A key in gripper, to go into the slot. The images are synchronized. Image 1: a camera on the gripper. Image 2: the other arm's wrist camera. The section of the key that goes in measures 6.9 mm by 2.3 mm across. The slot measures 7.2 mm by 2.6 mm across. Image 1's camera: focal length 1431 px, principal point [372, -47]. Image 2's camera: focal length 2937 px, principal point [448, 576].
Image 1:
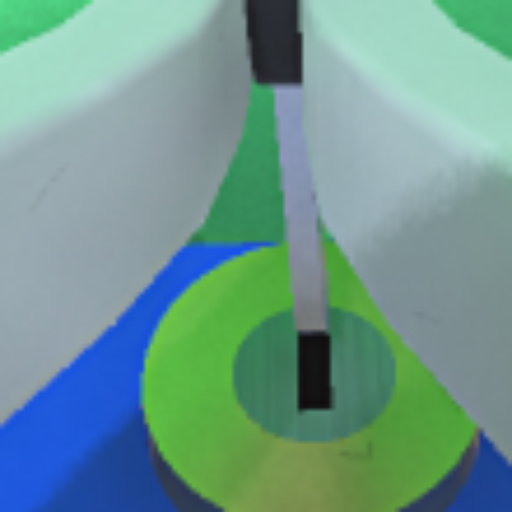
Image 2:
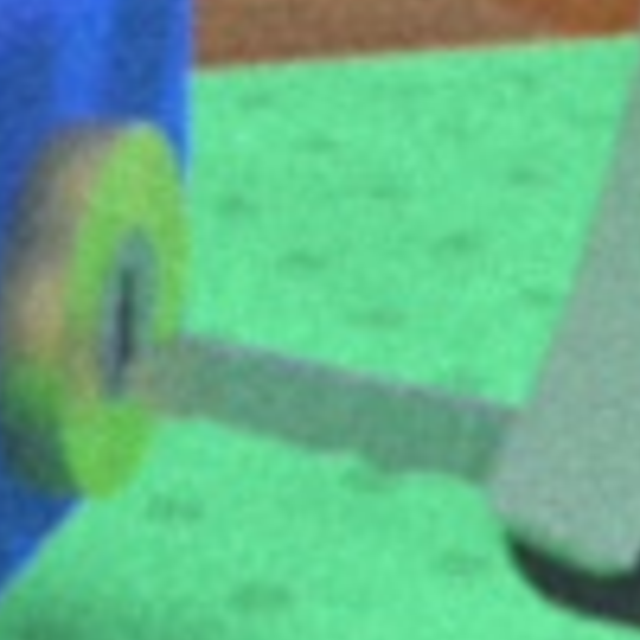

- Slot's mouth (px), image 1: [314, 371]
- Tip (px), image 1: [314, 324]
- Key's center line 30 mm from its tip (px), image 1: [288, 17]
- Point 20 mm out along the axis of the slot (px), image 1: [314, 195]
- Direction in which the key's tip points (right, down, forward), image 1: [0.04, 0.85, 0.53]
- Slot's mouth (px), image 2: [125, 313]
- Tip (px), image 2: [128, 370]
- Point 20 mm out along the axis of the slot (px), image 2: [397, 351]
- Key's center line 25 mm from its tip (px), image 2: [467, 446]
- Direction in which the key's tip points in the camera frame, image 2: [-0.97, -0.22, 0.10]
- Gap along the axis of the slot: 0 mm
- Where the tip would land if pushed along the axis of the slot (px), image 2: [124, 369]
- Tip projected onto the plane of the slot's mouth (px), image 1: [314, 326]
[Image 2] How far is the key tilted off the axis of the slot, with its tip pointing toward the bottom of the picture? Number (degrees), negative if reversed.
-4
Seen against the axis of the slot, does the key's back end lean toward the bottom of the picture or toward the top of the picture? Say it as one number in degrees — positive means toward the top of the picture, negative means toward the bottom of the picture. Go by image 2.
-4
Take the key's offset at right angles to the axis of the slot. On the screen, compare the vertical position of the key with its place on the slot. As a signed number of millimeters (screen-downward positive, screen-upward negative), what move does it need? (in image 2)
-4 mm
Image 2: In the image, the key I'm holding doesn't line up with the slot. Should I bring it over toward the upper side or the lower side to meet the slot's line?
upper
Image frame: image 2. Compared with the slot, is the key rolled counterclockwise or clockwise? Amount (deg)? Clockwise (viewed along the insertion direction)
Clockwise, 3°
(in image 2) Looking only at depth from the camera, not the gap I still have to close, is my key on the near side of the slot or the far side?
It's on the far side.
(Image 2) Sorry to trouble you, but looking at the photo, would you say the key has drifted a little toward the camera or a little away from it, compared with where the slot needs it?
away
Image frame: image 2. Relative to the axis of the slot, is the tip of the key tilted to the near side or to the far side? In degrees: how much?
Near side, 5°
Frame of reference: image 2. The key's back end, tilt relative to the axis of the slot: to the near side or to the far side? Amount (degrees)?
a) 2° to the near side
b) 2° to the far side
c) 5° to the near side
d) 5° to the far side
d
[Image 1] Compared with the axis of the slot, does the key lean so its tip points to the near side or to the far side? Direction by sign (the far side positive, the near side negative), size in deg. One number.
-6
